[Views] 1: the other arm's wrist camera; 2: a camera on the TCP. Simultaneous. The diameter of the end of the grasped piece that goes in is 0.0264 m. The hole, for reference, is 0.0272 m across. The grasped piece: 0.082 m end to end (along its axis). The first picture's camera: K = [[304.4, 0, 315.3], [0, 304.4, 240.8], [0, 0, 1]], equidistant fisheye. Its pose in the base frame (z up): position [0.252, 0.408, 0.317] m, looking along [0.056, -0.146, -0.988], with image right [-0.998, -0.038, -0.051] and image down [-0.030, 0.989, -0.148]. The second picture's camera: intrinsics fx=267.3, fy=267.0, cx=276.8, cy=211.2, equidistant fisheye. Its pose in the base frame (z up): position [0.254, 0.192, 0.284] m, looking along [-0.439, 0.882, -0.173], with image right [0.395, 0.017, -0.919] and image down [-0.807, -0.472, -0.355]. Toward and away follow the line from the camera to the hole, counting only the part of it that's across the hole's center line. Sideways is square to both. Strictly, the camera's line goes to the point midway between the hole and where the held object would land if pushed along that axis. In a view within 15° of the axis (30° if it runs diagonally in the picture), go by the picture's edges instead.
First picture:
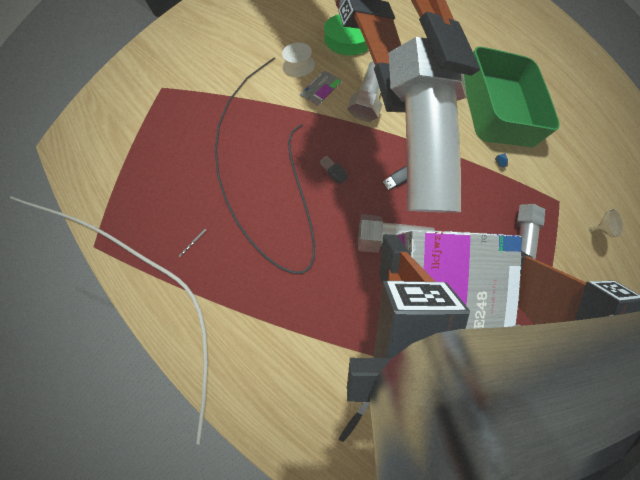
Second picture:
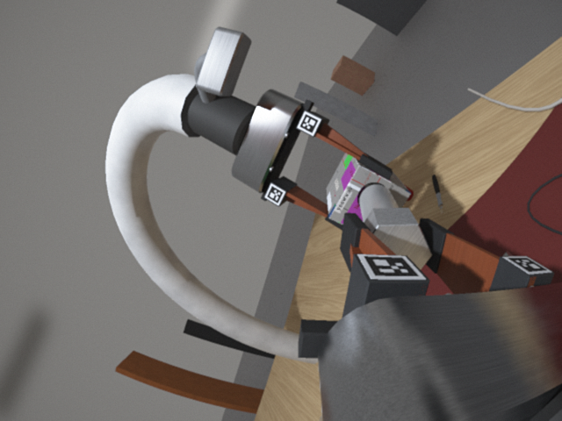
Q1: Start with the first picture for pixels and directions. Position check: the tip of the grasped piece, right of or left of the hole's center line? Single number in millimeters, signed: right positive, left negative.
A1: -1

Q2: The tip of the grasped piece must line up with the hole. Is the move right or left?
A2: Right

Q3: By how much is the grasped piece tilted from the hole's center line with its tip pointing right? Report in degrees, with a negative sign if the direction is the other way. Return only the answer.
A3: -1

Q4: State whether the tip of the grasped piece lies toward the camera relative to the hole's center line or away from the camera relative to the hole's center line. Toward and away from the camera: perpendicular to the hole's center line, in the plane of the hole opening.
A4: Toward

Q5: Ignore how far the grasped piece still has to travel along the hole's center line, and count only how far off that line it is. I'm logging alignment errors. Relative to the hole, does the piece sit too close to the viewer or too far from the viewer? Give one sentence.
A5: It sits too close to the viewer.

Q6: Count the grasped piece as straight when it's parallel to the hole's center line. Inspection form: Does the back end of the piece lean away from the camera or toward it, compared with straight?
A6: The back end leans 5° toward the camera.

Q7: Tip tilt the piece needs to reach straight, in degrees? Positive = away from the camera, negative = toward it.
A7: -5°
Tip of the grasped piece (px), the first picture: (433, 211)
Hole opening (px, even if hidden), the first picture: (436, 234)
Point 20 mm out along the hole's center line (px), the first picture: (436, 193)
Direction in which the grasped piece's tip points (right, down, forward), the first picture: [-0.02, 1.00, 0.07]
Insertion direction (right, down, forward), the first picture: [-0.04, 1.00, -0.02]
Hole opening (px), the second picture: (373, 197)
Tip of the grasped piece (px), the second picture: (376, 200)
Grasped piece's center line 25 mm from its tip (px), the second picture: (380, 213)
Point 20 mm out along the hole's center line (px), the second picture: (378, 208)
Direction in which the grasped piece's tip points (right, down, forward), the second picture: [0.21, -0.38, 0.90]
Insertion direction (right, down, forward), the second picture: [0.14, -0.43, 0.89]
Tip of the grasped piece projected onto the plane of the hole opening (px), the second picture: (373, 195)
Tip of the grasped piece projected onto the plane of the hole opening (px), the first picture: (433, 234)
